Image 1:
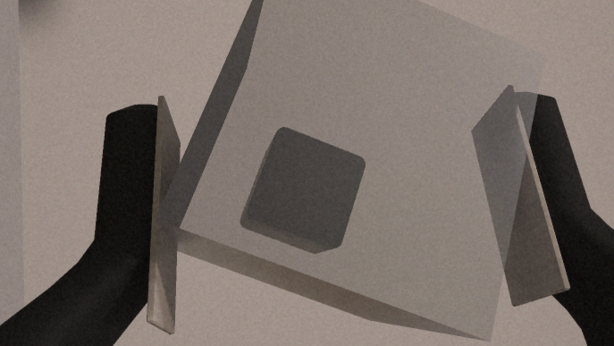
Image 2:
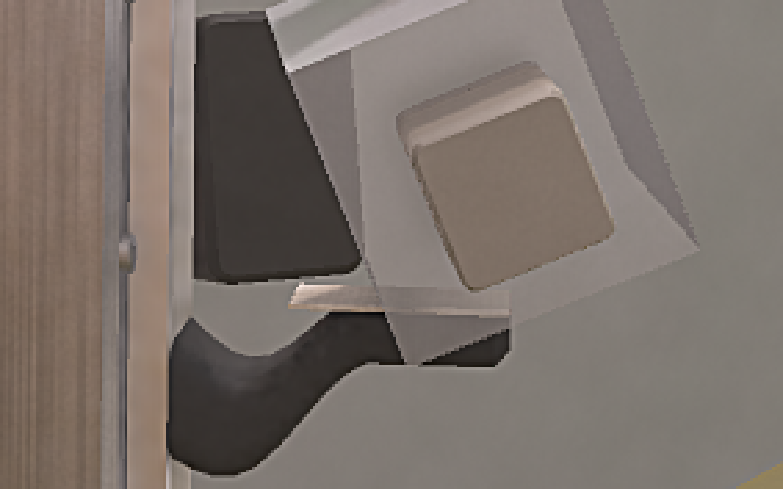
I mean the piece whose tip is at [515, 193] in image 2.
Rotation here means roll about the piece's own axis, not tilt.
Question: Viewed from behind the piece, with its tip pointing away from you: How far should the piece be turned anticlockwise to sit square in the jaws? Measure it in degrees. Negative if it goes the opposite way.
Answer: 23
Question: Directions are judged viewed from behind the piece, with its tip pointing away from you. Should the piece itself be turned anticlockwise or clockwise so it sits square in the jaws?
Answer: Anticlockwise
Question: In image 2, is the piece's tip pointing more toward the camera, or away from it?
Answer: Toward
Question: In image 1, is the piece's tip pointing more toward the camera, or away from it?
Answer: Away
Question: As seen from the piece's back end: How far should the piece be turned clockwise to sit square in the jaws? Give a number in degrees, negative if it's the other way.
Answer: -23
